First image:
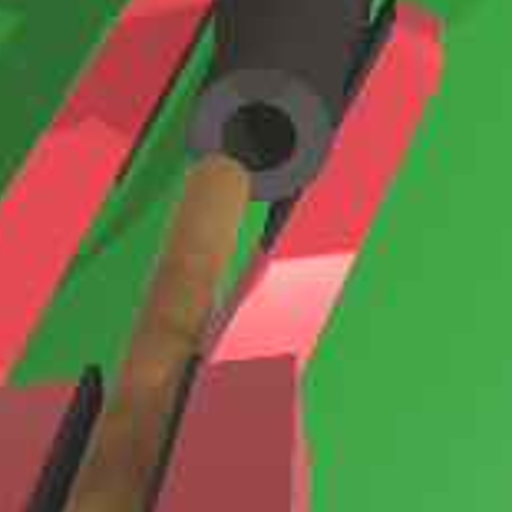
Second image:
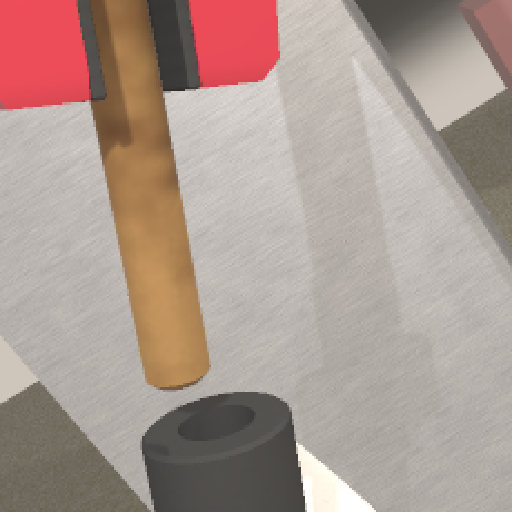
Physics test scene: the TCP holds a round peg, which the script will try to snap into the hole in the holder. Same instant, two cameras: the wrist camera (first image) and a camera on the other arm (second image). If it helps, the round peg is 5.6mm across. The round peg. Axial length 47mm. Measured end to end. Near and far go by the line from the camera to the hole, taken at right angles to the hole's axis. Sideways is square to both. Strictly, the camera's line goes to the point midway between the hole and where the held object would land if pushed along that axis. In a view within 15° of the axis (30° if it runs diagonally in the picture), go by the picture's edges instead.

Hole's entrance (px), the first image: (258, 137)
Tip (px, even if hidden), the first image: (218, 178)
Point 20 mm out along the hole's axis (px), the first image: (222, 262)
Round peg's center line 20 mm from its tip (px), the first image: (171, 327)
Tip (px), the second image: (179, 379)
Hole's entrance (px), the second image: (216, 422)
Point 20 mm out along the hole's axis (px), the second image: (180, 217)
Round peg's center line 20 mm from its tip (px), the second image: (139, 164)
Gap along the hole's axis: 5.6 mm
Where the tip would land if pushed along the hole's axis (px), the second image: (190, 435)
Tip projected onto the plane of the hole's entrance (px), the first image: (229, 147)

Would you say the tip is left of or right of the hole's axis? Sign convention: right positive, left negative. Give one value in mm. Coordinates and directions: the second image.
-2.5

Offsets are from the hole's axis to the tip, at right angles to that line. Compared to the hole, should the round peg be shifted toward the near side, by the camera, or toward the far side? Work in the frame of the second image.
Toward the far side, 1.5 mm.

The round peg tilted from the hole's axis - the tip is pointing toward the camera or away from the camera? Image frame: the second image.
Away

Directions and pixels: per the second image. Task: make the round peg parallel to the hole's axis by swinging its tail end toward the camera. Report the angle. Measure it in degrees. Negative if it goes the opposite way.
-2
